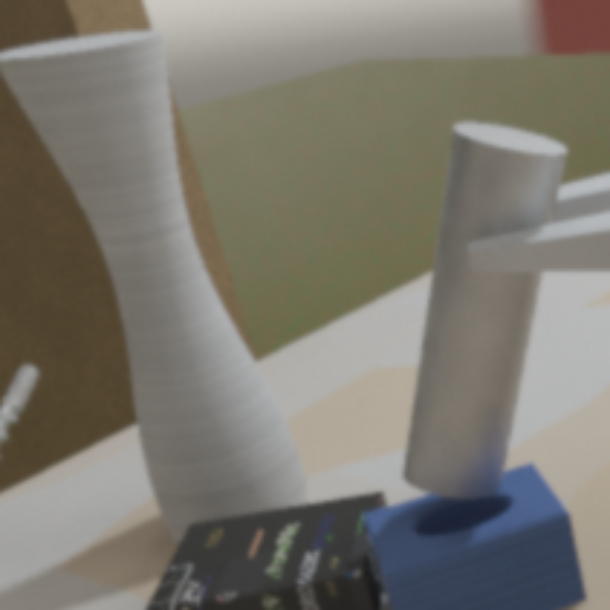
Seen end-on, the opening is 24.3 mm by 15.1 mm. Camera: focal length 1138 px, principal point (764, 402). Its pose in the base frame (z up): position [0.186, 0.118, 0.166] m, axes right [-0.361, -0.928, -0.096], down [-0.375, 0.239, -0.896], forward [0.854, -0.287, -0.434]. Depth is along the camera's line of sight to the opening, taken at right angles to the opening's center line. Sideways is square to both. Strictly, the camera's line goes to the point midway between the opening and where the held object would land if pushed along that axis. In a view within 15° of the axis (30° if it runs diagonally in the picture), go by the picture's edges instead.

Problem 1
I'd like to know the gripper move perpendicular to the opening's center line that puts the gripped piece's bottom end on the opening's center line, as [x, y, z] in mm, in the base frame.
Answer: [-7.0, -0.4, 0.0]
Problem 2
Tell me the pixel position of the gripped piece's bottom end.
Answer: (452, 480)
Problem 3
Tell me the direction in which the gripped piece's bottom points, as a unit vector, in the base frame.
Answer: [0.15, 0.32, -0.93]
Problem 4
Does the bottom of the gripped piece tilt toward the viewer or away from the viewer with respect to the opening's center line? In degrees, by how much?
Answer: 9° away
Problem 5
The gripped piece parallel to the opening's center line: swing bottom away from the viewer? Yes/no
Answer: no
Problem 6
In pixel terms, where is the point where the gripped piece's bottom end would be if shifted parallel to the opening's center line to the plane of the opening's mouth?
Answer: (457, 501)
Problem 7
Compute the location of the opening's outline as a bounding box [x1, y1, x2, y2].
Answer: [413, 494, 511, 534]
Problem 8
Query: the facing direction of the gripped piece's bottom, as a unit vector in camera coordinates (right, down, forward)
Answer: [-0.26, 0.86, 0.44]
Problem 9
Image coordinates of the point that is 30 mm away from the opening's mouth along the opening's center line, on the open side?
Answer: (435, 405)
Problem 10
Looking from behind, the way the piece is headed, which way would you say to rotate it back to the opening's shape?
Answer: Counterclockwise.
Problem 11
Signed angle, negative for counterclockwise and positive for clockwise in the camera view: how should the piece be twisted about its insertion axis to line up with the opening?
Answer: -16°
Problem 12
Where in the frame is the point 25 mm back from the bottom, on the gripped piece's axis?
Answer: (467, 394)
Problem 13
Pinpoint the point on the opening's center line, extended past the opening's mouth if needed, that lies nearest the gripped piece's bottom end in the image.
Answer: (457, 492)
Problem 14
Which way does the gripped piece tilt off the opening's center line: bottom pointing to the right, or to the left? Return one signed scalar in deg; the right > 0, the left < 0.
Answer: -19
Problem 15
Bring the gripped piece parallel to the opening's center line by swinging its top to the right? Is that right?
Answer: no
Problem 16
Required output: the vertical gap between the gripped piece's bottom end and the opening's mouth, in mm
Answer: 6.0
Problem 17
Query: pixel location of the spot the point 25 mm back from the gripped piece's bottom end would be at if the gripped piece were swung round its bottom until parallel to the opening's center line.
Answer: (429, 391)
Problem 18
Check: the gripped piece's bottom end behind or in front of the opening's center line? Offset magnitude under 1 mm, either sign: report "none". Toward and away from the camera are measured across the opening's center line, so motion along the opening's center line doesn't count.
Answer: behind
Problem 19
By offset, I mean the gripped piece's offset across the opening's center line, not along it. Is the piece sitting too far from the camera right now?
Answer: Yes
